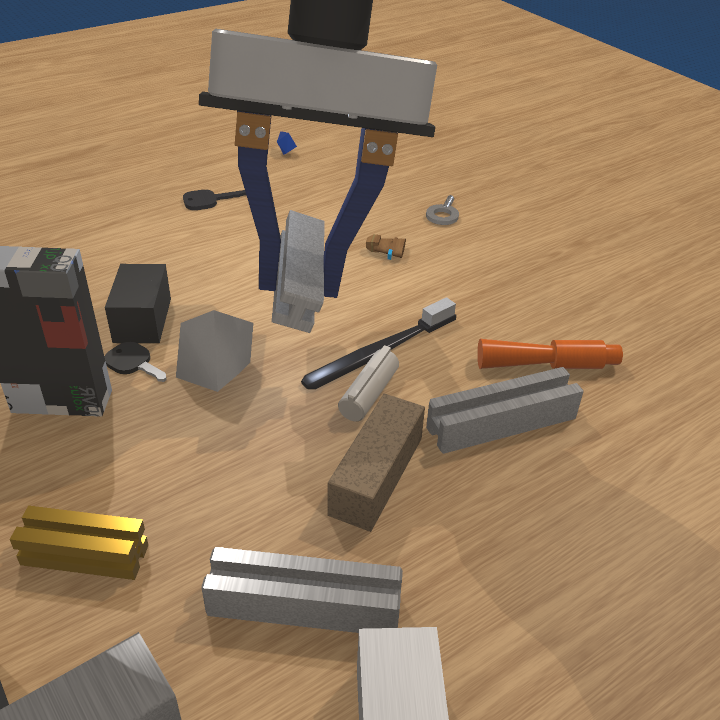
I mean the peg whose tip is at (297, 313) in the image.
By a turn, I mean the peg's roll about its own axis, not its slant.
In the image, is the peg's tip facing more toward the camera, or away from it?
toward
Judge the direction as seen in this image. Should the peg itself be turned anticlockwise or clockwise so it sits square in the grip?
anticlockwise
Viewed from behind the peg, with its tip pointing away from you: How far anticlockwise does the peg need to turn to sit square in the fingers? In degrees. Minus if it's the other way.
-12.0
